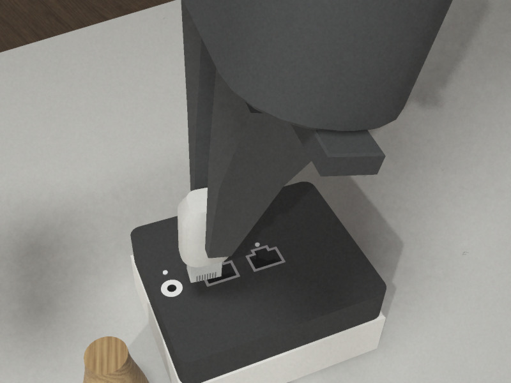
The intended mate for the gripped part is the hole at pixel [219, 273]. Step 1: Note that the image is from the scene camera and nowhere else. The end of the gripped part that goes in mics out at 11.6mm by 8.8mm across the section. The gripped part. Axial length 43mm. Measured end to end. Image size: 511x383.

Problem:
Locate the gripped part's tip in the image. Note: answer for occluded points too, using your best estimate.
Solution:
(203, 272)

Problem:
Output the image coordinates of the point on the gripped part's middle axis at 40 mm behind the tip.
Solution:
(205, 204)

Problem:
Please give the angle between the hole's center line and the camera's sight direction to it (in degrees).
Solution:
39 degrees

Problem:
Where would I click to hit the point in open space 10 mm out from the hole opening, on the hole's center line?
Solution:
(219, 257)

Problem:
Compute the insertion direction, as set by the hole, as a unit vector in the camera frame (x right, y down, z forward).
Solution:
[-0.03, 0.73, 0.68]

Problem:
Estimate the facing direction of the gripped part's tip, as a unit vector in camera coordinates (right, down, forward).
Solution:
[-0.07, 0.65, 0.76]

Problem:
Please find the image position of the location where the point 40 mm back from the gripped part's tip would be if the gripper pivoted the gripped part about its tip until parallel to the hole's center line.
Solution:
(200, 195)

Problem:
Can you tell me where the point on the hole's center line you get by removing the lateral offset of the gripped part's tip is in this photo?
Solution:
(219, 245)

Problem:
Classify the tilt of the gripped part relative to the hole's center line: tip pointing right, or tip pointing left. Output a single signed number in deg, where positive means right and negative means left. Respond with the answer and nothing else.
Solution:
-2

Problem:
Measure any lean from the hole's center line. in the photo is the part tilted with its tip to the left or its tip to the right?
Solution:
left

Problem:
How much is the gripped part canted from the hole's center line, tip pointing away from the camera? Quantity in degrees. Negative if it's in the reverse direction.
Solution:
+6

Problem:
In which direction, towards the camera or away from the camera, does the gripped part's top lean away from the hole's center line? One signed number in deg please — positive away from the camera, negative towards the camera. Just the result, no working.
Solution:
-6

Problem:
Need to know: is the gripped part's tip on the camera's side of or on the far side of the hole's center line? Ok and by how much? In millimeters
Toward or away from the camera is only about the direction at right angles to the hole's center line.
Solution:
camera's side, 13.2 mm

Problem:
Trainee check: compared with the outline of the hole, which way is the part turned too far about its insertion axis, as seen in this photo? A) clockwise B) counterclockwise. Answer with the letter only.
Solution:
A

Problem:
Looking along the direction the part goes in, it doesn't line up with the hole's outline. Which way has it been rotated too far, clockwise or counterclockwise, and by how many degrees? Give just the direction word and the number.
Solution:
clockwise 6

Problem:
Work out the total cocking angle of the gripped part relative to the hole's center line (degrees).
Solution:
7 degrees
